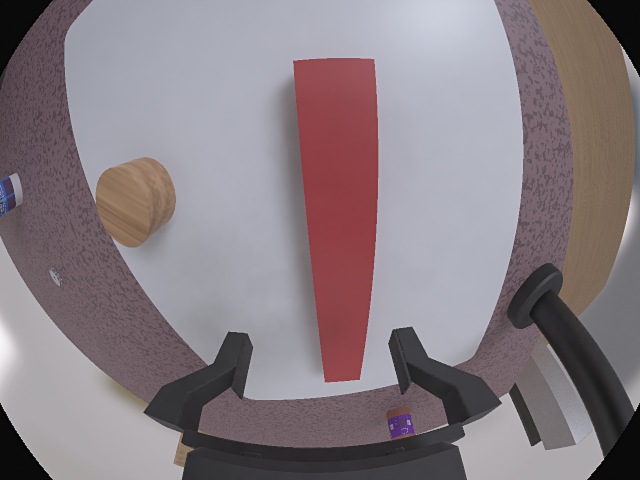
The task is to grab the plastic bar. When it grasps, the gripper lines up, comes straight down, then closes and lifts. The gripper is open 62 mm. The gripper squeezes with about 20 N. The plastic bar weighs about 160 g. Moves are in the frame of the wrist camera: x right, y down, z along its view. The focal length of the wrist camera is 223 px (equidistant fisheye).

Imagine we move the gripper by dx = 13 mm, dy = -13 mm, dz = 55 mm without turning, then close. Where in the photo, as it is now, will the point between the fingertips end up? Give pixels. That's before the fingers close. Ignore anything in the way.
(340, 287)

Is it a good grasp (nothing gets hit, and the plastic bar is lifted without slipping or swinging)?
Yes.
